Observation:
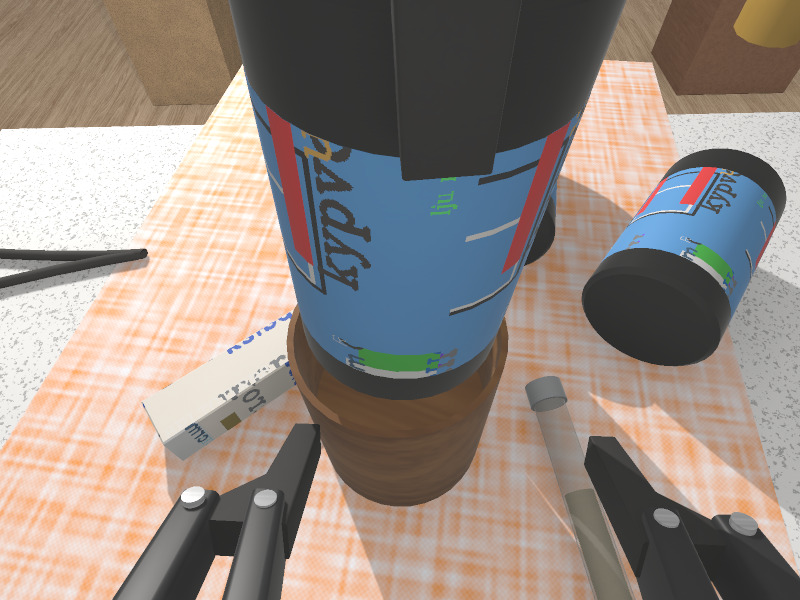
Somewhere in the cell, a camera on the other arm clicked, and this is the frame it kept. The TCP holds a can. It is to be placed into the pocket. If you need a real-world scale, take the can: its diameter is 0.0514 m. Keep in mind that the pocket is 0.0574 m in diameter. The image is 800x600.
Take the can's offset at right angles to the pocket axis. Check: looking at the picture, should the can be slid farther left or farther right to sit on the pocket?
Farther left
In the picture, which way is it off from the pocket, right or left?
right
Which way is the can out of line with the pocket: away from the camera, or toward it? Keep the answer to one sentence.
It is out of line away from the camera.
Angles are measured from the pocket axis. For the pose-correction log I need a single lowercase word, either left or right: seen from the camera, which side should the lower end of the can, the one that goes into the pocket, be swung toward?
right
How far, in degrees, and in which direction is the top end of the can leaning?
3° to the right
